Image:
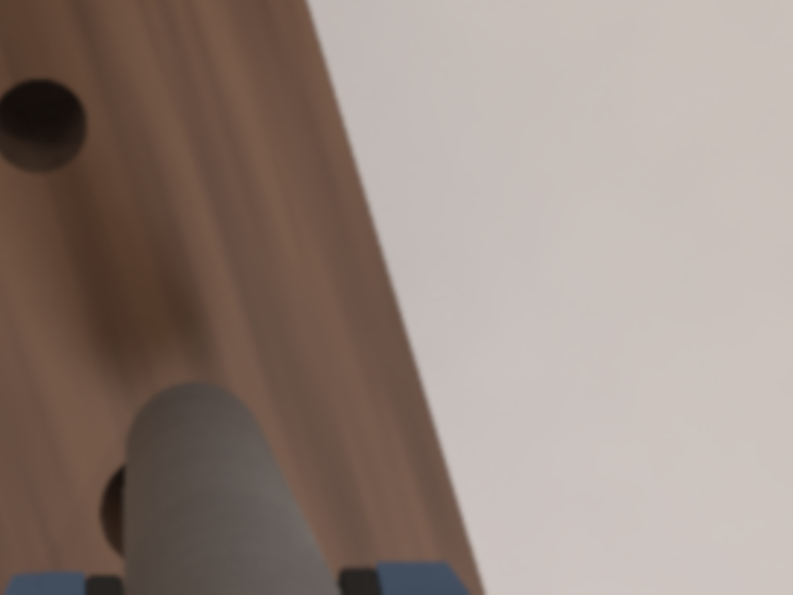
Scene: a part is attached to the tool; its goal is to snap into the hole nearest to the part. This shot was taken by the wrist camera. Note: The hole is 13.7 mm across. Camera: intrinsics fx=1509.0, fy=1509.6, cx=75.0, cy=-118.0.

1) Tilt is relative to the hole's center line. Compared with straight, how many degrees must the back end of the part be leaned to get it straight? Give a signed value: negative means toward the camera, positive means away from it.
+18°
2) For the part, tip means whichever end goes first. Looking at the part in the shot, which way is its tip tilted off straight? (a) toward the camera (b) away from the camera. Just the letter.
b
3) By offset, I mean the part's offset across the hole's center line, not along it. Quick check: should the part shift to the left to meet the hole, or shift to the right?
It should shift to the left.
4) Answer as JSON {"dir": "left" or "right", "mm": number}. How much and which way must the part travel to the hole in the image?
{"dir": "left", "mm": 3.9}
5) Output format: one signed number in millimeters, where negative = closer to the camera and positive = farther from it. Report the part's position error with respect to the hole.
-10.6
